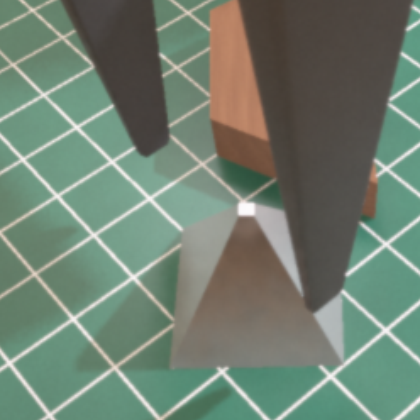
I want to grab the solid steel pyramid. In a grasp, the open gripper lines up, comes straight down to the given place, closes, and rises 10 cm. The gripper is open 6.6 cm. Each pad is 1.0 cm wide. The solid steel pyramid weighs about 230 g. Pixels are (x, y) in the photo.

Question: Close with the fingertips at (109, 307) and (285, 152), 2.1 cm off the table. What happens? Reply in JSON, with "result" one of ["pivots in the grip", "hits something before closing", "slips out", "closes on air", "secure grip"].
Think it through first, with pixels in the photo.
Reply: Way in: clear.
The fingers overlap it by 0.6 cm from their tips.
They meet a corner or a slope.
That's too steep for friction to hold.
Answer: {"result": "slips out"}
